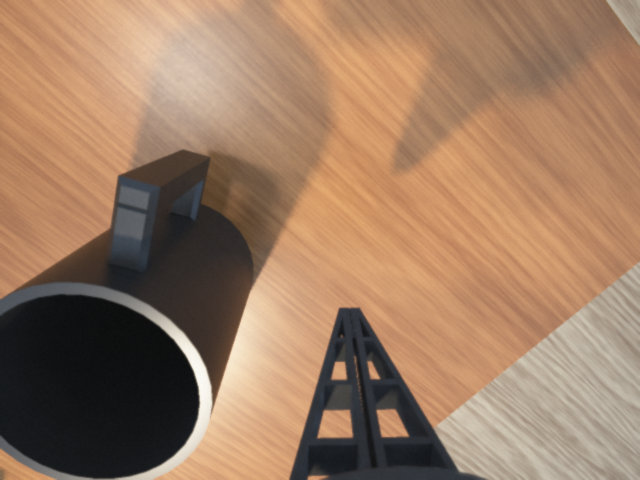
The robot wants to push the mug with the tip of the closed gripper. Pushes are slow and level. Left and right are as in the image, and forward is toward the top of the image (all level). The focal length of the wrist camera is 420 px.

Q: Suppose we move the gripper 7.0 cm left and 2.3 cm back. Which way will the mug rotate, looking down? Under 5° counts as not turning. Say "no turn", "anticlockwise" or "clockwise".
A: clockwise
